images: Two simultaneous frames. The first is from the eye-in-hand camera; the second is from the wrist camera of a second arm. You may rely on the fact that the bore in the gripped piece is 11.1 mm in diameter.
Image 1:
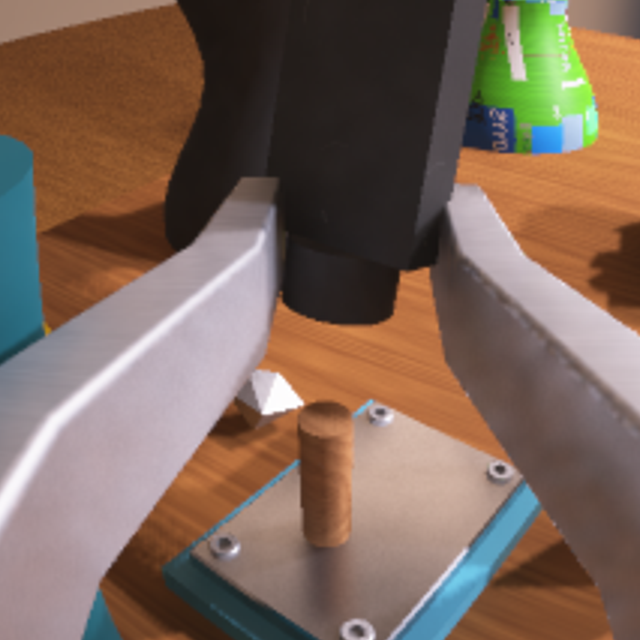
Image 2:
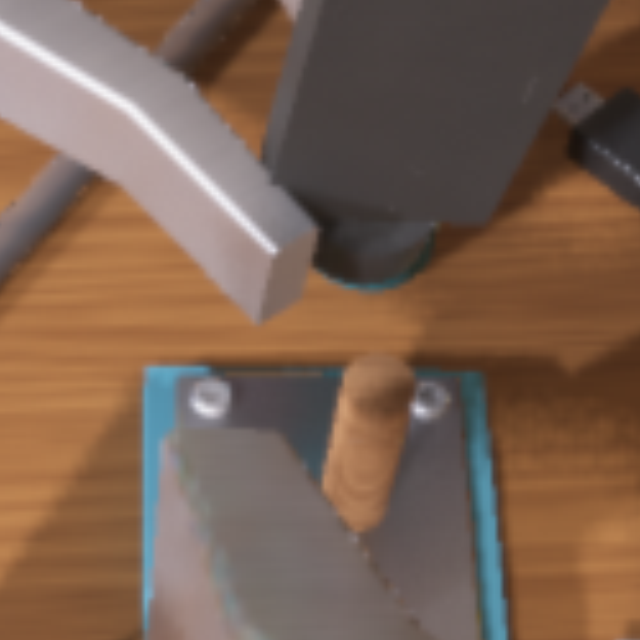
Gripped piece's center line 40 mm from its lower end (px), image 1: [377, 45]
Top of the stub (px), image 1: [325, 418]
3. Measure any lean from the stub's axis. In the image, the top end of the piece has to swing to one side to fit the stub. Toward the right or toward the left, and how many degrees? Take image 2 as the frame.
Toward the left, 5°
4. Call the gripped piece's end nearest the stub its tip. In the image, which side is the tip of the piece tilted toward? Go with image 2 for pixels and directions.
Left
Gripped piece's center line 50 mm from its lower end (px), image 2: [438, 24]
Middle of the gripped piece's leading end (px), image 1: [336, 305]
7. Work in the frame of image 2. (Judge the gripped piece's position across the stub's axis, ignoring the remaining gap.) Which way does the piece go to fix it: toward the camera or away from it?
Toward the camera, 3.4 mm.
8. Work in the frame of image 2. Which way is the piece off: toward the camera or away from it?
Away from the camera, 3.4 mm.
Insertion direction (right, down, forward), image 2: [0.03, 0.48, 0.88]
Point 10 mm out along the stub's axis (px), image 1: [325, 376]
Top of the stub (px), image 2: [380, 384]
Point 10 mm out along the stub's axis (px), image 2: [389, 343]
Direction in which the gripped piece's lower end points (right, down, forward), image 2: [0.00, 0.24, 0.97]
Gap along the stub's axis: 29.9 mm
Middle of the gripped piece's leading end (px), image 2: [359, 221]
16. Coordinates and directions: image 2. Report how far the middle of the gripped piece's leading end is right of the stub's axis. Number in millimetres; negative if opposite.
-7.2
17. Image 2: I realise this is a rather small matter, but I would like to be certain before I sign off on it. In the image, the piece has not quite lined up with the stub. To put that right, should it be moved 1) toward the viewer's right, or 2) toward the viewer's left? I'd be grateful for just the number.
1
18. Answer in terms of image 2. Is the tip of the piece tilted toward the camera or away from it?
away
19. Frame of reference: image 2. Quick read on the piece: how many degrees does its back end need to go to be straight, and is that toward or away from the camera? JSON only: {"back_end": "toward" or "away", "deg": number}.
{"back_end": "away", "deg": 14}
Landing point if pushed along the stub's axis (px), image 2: [333, 355]
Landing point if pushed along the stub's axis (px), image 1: [335, 446]
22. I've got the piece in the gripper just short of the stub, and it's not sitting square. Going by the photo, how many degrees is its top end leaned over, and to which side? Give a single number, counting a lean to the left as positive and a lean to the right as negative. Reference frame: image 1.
-7°
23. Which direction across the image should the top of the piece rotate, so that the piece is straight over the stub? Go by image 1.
Left
